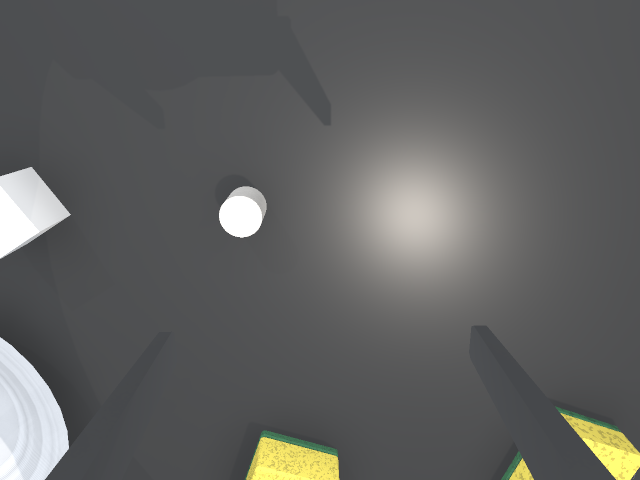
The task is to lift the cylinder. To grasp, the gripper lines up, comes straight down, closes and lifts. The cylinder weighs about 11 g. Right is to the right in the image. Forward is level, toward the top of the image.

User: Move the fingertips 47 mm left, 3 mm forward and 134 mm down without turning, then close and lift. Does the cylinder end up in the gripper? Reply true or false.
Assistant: false

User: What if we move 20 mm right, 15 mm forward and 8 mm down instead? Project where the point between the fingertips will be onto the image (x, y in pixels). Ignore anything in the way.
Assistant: (390, 283)

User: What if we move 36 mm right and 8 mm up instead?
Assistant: (454, 356)
